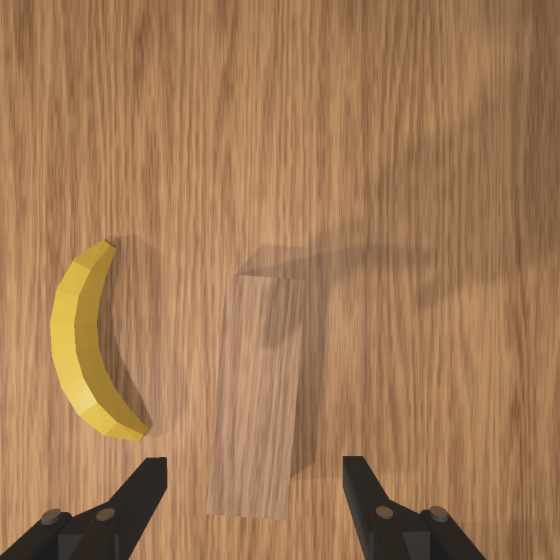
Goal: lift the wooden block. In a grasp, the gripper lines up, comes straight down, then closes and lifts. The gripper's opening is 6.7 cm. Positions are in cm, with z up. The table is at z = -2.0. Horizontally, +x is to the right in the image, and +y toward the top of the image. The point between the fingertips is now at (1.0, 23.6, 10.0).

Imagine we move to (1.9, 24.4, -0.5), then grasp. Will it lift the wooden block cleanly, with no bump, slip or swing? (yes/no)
no
